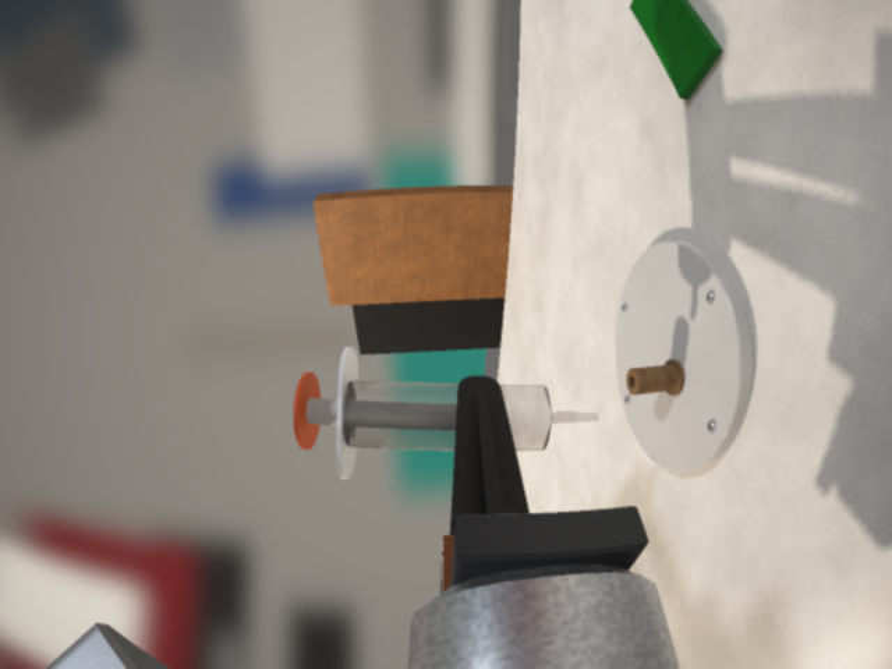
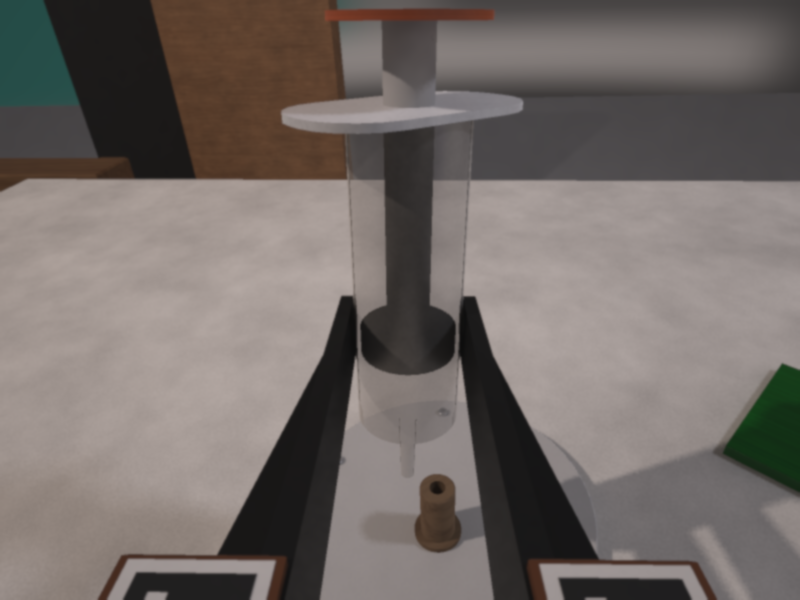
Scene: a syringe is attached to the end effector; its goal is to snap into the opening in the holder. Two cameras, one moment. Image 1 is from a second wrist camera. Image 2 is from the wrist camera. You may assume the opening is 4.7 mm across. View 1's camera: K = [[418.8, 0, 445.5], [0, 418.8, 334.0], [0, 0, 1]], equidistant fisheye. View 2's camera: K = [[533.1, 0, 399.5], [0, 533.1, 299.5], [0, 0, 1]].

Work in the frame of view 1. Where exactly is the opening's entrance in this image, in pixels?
[631, 381]
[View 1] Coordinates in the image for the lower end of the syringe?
[596, 416]
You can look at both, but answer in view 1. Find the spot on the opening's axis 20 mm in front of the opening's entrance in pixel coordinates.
[584, 386]
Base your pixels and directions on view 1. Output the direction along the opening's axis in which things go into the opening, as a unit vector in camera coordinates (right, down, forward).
[1.00, -0.05, 0.06]
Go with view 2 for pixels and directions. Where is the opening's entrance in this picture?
[437, 487]
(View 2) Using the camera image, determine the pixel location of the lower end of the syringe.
[407, 473]
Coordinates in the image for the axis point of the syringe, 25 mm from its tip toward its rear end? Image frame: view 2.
[407, 396]
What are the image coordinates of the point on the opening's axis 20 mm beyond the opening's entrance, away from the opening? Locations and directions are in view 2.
[437, 438]
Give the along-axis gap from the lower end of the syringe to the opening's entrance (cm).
1.7
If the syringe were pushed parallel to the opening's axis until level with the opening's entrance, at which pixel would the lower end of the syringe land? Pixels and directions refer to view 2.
[409, 513]
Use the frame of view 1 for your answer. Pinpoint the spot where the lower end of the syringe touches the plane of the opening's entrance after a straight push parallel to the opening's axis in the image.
[635, 412]
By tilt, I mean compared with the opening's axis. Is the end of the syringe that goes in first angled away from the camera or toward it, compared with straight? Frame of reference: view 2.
toward
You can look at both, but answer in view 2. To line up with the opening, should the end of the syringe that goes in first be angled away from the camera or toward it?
away
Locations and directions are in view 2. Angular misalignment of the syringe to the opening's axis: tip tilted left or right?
Left
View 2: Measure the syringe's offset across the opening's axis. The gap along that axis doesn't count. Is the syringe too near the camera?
Yes
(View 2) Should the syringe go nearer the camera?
No
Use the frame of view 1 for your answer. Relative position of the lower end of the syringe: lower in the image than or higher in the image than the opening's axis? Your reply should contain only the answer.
Lower
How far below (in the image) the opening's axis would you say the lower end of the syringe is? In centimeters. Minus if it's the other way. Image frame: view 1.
1.2
